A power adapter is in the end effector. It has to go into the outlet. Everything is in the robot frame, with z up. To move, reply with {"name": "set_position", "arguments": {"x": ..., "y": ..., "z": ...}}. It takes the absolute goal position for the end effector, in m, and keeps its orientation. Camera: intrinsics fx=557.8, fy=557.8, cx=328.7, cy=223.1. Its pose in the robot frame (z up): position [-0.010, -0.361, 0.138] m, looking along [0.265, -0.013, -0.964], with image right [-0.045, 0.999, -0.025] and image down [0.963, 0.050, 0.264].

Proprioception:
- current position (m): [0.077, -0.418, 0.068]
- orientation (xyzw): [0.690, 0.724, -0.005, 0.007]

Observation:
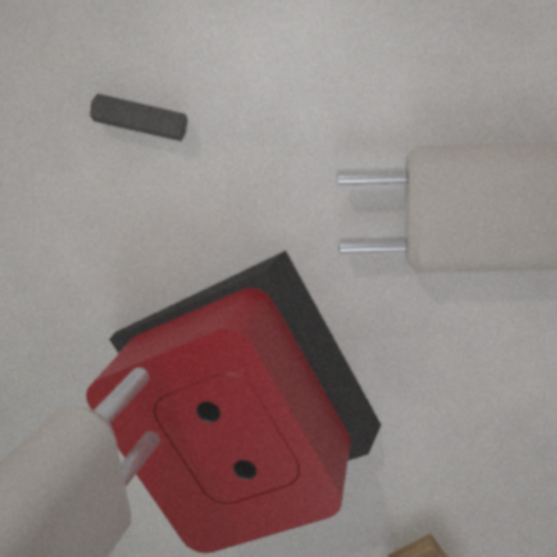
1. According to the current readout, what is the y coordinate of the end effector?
-0.418 m
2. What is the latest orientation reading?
[0.690, 0.724, -0.005, 0.007]
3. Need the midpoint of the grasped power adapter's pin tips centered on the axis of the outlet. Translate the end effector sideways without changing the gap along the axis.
{"name": "set_position", "arguments": {"x": 0.089, "y": -0.400, "z": 0.069}}
